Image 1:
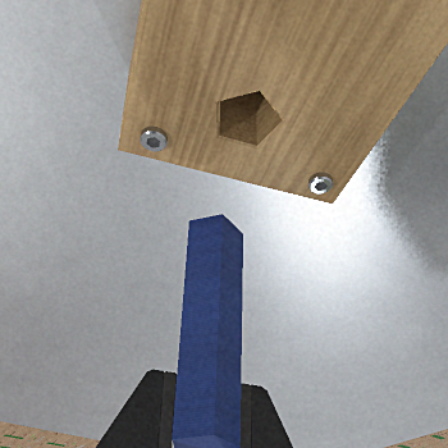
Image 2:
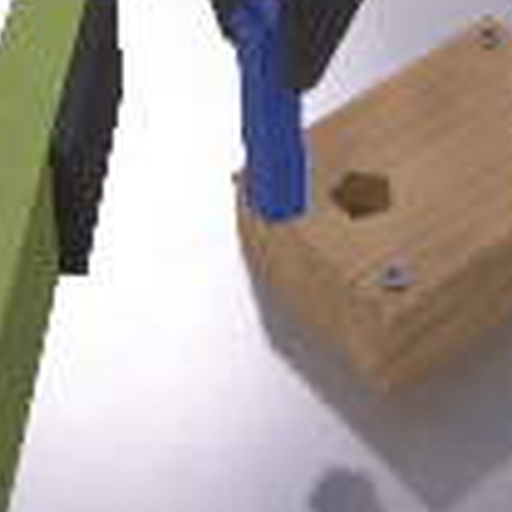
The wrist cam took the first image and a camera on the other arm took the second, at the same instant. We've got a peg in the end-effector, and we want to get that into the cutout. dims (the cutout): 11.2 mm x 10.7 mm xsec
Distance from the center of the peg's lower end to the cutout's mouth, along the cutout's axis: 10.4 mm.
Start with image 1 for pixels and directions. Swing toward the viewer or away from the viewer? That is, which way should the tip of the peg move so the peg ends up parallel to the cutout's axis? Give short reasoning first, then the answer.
If it were straight, the peg would be seen about 52° from end-on
It's seen about 49° from end-on
Its rear end leans 52 - 49 = 3° toward the viewer, so its tip points away from the viewer
Final answer: toward

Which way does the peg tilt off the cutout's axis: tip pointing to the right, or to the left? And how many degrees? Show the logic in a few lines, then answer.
Tip at (214, 233)
30 mm back along its center line: (207, 378)
If it were straight, that would be at (209, 381)
The difference has a component of 2.3 px to the left
At about 6.26 px/mm, that's 2.3 / 6.26 = 0.4 mm
Its rear end leans asin(0.4 / 30) = 1° that way, so its tip points to the right
Final answer: 1° right

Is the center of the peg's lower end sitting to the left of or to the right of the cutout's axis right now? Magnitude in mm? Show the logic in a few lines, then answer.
Tip at (214, 233), cutout at (247, 121)
Gap along the axis ≈ 10.4 mm
Pushed straight in, it lands at (215, 190)
Its miss has a component of 30.8 px to the left
Scale that way ≈ 5.53 px/mm
Offset = 30.8 / 5.53 = 5.6 mm
Final answer: 5.6 mm left

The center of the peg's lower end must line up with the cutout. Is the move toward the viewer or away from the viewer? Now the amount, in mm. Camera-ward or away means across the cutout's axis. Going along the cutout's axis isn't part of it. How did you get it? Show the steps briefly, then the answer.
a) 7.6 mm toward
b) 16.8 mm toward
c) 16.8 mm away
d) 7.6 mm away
Image 1: tip at (214, 233), cutout at (247, 121)
Image 2: tip at (278, 202), cutout at (362, 193)
Let g be the gap along the axis, d the offset away from image 1's camera, and s the offset to the right in image 1
s ≈ -5.6 mm
In image 1 it looks 19.3 mm out along the axis: 0.65 g + 0.76 d + 0.03 s = 19.3
In image 2 it looks -1.0 mm out along the axis: 0.68 g - 0.61 d - 0.41 s = -1.0
Solving: g = 10.3 mm, d = 16.8 mm
Final answer: b

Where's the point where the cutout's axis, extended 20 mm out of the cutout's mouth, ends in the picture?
(247, 214)

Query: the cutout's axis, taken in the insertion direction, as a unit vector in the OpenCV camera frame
[-0.01, -0.89, 0.45]

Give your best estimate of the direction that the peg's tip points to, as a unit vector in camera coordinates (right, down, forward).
[0.00, -0.87, 0.49]

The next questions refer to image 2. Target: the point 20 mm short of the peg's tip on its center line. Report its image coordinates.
(274, 111)

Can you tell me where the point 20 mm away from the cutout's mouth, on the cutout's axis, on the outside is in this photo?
(360, 111)

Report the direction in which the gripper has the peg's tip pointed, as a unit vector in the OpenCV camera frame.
[0.01, 0.84, 0.55]

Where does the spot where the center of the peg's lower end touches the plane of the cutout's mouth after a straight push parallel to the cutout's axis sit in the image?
(281, 244)
